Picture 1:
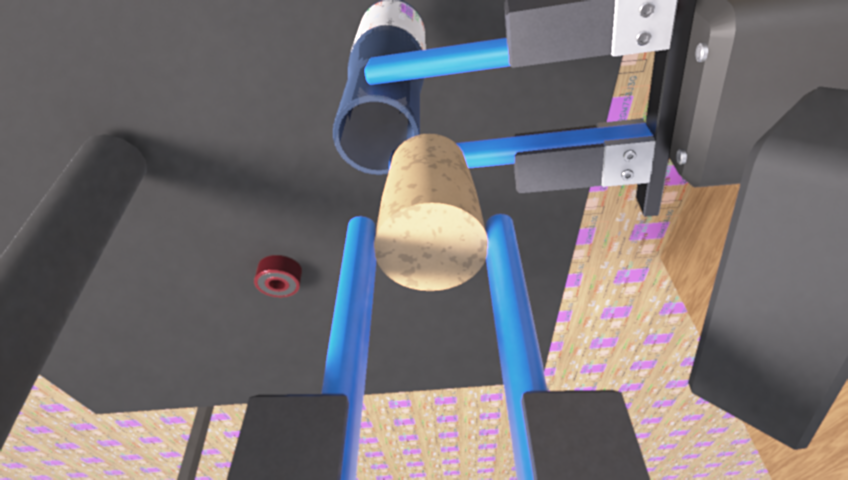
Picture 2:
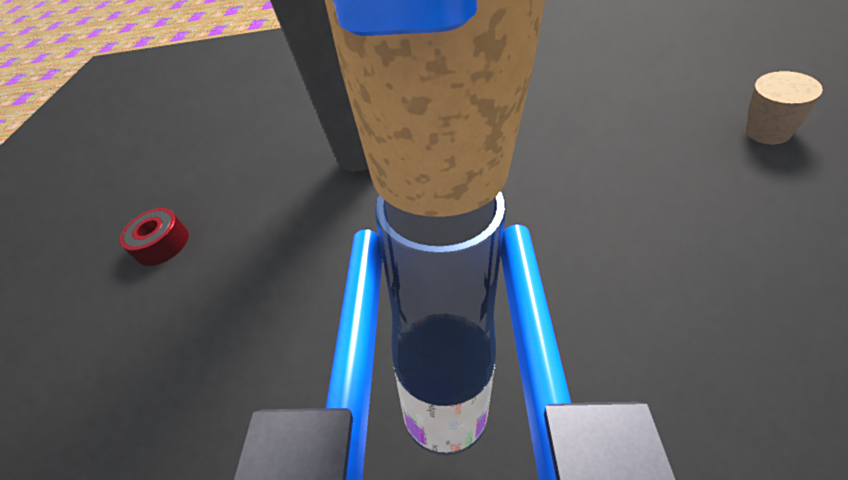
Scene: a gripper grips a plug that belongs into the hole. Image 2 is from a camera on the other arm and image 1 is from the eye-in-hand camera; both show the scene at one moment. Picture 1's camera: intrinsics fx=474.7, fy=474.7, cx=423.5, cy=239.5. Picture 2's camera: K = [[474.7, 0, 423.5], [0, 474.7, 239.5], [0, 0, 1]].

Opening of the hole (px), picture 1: (376, 137)
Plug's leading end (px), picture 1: (428, 167)
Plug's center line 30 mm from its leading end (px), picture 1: (430, 228)
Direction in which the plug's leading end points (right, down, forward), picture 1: [-0.01, -0.63, 0.77]
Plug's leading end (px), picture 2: (439, 168)
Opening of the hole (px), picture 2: (439, 203)
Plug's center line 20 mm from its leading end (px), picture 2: (436, 53)
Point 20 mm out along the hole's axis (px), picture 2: (438, 132)
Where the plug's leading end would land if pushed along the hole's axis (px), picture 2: (441, 264)
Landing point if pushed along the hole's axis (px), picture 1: (428, 129)
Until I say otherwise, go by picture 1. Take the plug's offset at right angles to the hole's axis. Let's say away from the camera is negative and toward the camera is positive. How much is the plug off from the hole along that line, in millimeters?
+4.7 mm
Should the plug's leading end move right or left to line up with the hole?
Left
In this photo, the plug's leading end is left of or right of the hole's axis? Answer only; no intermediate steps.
Right
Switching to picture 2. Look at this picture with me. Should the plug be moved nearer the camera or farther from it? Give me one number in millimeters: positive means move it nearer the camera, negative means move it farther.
-18.4 mm
